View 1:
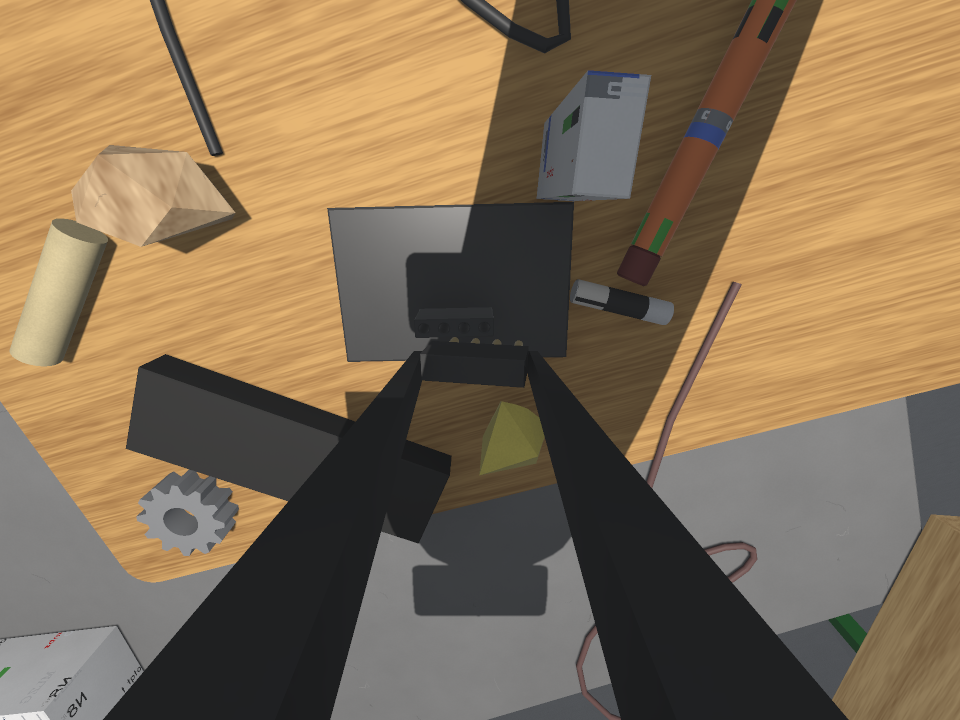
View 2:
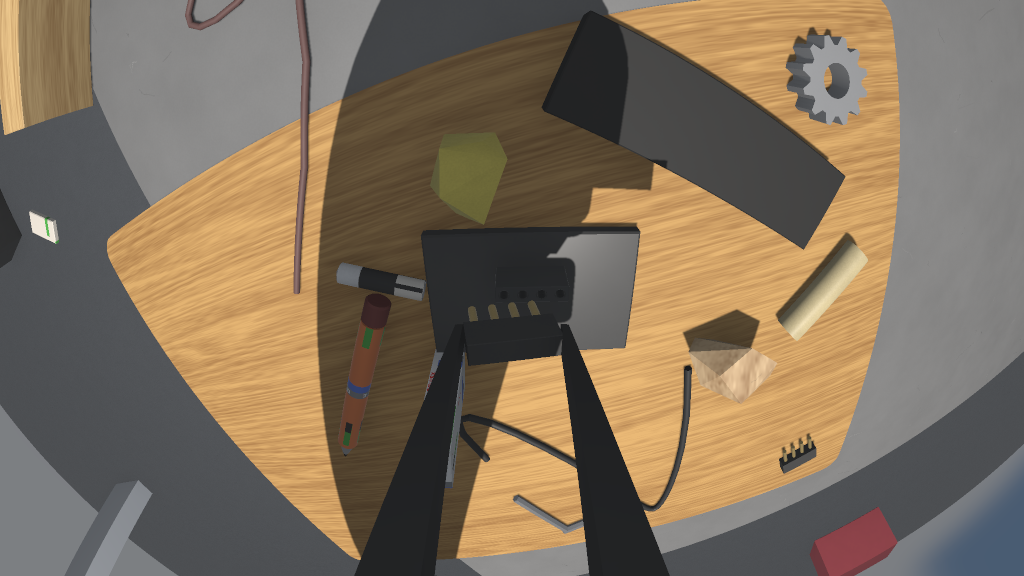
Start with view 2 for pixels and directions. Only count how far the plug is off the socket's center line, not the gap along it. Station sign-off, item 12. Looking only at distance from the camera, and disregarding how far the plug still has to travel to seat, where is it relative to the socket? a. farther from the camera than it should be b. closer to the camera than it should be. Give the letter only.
b

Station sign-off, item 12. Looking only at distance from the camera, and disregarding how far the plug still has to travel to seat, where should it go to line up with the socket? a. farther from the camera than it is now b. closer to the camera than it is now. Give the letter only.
a

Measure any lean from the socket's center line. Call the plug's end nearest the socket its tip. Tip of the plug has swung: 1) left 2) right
1

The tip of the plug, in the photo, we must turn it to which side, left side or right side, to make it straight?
right

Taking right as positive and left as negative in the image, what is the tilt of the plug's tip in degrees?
-10°

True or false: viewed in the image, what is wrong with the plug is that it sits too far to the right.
False
